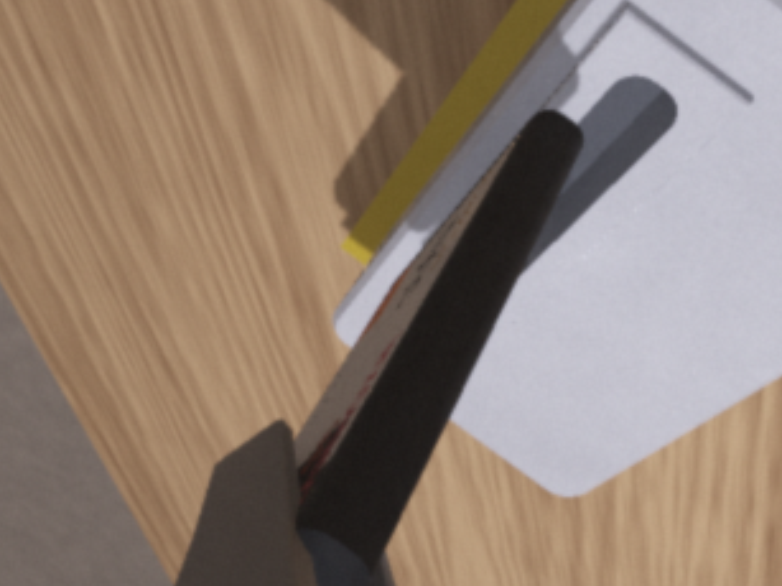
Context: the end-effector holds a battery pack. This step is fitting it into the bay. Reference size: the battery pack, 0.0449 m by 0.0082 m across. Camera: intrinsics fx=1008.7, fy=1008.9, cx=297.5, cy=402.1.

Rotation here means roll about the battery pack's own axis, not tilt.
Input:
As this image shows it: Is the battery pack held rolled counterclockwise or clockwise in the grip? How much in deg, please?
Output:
Counterclockwise, 21 degrees
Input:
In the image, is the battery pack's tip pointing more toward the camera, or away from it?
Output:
Away
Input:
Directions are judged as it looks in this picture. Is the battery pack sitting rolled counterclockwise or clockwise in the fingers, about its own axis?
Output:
Counterclockwise
